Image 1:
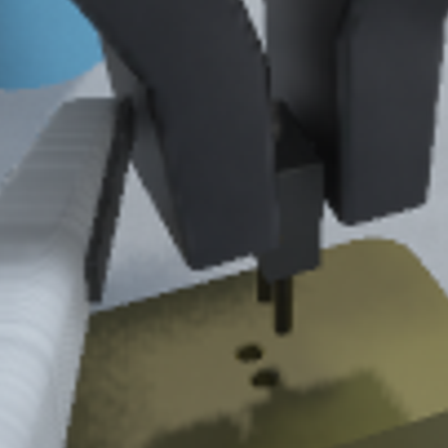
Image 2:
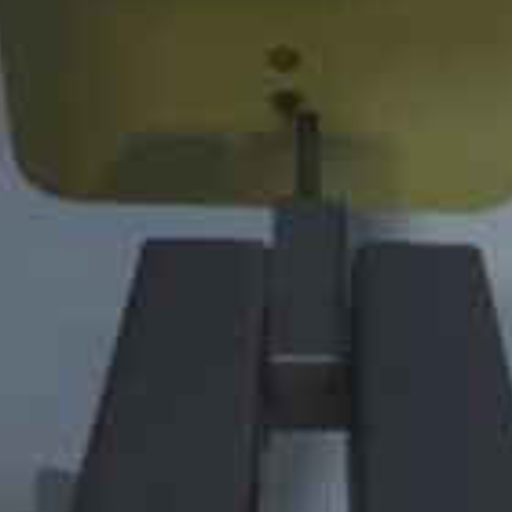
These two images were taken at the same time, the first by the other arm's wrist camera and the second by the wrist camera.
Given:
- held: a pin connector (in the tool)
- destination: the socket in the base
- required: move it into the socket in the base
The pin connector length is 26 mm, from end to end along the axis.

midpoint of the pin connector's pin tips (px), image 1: (274, 313)
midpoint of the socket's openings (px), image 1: (256, 365)
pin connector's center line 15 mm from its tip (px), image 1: (274, 215)
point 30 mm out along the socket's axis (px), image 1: (233, 140)
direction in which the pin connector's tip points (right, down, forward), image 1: [-0.03, 0.76, 0.64]
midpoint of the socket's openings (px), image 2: (283, 83)
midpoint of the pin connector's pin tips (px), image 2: (308, 135)
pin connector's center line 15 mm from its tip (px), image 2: (309, 275)
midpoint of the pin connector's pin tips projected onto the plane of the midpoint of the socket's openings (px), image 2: (309, 89)
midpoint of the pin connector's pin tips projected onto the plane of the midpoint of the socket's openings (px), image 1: (278, 362)

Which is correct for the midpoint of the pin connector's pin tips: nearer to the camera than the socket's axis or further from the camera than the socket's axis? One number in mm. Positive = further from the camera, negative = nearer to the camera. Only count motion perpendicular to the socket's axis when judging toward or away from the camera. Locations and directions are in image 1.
0.1

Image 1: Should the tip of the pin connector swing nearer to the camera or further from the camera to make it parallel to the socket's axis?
nearer

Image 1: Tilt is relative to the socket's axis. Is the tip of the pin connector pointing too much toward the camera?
No

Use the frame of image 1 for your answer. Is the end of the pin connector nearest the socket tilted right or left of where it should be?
left

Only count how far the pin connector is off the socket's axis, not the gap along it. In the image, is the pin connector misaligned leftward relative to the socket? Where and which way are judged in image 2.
No

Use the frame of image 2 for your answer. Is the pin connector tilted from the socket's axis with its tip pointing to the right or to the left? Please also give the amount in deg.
1 deg left

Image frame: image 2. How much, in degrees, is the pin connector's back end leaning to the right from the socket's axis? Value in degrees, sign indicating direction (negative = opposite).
1
